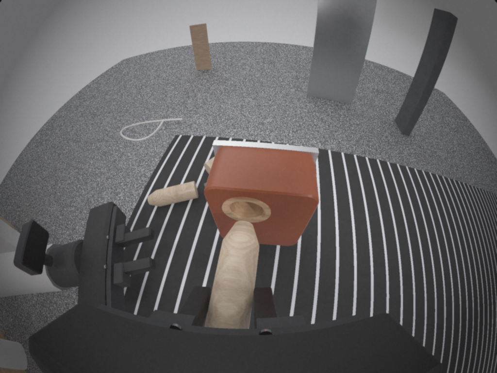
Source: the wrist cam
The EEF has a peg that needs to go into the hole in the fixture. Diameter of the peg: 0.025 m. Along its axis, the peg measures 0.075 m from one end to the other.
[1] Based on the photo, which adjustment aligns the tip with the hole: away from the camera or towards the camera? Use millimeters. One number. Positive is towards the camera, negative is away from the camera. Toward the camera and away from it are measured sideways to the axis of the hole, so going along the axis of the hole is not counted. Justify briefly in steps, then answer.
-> Tip at (244, 225), hole at (246, 211)
Gap along the axis ≈ 11.4 mm
Pushed straight in, it lands at (246, 211)
Its miss has a component of 0.0 px away from the camera
Scale that way ≈ 0.63 px/mm
Offset = 0.0 / 0.63 = 0.0 mm
=> 0.0
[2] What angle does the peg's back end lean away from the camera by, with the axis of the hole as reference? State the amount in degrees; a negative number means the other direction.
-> -6
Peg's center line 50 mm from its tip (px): (232, 295)
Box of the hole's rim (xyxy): [229, 202, 263, 219]
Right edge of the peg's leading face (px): (253, 227)
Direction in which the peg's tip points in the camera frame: [0.13, -0.75, 0.65]
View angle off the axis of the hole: 62°
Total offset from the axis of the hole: 0.1 mm
